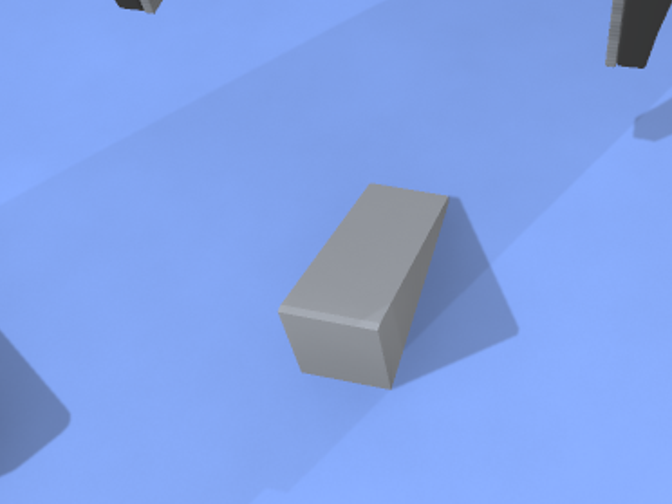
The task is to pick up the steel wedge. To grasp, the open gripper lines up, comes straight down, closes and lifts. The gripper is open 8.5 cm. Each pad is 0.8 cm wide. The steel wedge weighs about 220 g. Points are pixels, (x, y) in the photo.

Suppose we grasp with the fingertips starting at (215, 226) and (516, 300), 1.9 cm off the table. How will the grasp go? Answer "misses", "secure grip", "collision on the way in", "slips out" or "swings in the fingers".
secure grip
